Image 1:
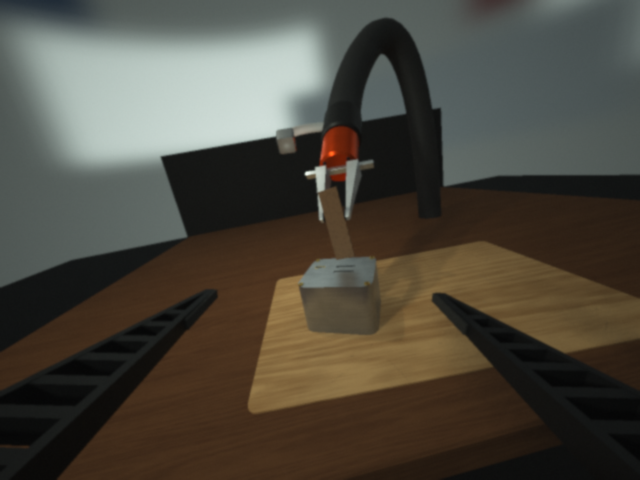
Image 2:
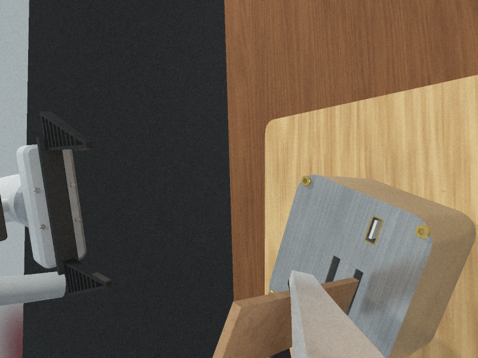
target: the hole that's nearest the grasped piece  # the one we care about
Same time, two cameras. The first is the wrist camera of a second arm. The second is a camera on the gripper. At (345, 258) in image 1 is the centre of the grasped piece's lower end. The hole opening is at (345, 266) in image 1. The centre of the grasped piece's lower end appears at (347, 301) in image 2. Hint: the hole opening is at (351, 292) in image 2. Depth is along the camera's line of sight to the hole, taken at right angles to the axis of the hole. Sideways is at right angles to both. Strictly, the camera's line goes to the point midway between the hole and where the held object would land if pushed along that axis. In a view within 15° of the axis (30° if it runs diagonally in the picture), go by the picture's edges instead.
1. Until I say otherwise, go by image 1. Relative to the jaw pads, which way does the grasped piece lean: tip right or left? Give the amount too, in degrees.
8 deg right

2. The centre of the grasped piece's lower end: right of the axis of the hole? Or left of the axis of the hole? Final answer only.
right

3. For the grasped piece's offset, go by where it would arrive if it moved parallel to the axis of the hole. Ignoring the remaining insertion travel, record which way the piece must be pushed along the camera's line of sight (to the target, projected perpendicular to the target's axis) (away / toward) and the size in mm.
Toward, 3.5 mm

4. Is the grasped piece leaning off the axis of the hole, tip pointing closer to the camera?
yes

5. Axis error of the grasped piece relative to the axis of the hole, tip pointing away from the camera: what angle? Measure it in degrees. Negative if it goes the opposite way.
-9
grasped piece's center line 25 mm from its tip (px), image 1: (340, 239)
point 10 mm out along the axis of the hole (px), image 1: (344, 258)
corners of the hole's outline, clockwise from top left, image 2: (355, 268), (362, 273), (347, 316), (341, 311)
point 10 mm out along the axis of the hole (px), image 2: (340, 296)
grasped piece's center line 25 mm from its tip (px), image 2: (323, 309)
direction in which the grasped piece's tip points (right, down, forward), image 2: [0.63, 0.13, 0.77]
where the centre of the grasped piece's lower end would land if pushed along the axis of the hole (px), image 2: (357, 297)
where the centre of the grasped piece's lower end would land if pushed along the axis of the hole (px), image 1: (346, 264)
